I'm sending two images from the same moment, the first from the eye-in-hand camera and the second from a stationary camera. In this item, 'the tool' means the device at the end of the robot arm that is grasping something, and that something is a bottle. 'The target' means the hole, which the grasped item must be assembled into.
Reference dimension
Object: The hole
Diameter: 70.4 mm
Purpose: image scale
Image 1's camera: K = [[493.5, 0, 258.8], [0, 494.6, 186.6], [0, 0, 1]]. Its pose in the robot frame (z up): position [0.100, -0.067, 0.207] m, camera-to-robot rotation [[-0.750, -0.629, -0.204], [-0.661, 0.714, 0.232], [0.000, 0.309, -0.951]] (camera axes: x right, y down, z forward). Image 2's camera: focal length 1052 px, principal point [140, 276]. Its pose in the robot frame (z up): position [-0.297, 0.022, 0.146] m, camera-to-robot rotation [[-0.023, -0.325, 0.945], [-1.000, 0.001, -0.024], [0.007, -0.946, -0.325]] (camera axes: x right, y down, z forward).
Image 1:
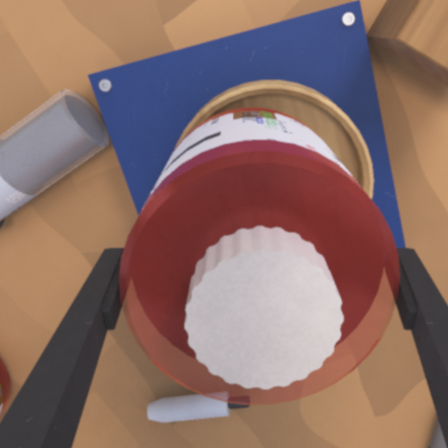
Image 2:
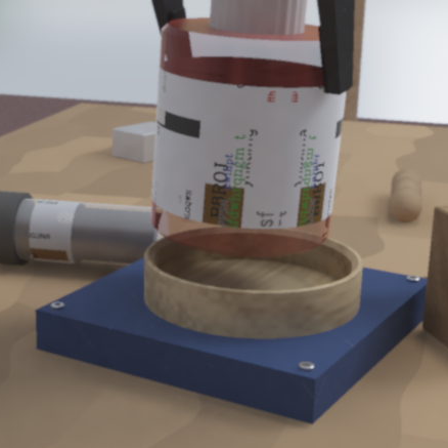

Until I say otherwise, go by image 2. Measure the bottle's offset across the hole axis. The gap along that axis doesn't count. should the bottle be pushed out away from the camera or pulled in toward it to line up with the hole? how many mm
pulled in toward the camera, 4.7 mm

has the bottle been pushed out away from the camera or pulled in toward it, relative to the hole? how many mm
pushed out away from the camera, 4.7 mm

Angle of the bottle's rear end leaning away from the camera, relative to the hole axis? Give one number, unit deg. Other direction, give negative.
-0.8
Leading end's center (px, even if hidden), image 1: [251, 195]
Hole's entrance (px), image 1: [270, 188]
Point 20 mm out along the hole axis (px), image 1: [272, 207]
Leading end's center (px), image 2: [238, 230]
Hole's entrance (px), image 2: [252, 255]
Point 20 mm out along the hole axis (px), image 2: [254, 201]
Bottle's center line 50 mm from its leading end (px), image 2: [251, 90]
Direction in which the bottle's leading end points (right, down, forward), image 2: [-0.05, 0.94, 0.34]
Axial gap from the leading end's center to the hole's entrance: 7.8 mm
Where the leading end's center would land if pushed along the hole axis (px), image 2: [237, 251]
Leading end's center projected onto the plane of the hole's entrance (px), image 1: [252, 188]
